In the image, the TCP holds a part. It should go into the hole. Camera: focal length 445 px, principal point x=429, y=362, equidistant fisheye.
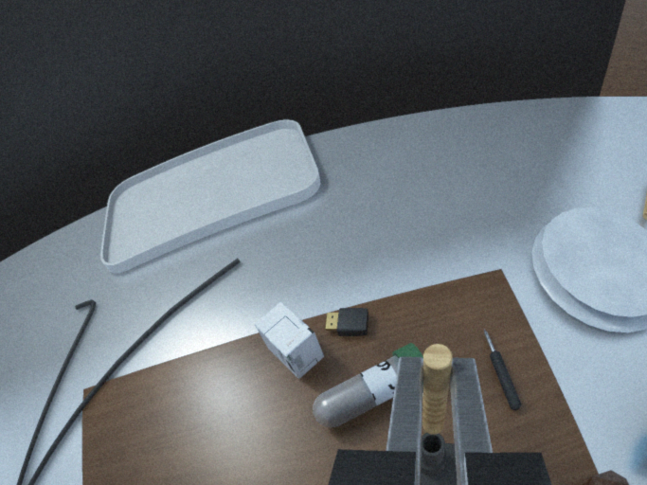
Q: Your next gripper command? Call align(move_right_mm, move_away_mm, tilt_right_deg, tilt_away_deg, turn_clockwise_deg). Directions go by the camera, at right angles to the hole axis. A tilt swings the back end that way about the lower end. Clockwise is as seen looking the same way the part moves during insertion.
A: align(0.0, 1.7, 0, -1, 0)
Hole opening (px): x=432, y=443
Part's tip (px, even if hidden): x=433, y=424
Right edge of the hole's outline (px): x=441, y=444
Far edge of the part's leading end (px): x=434, y=416
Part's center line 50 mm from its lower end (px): x=436, y=378
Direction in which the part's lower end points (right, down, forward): [-0.01, 0.47, 0.88]
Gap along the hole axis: 36.3 mm
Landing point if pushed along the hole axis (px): x=431, y=446
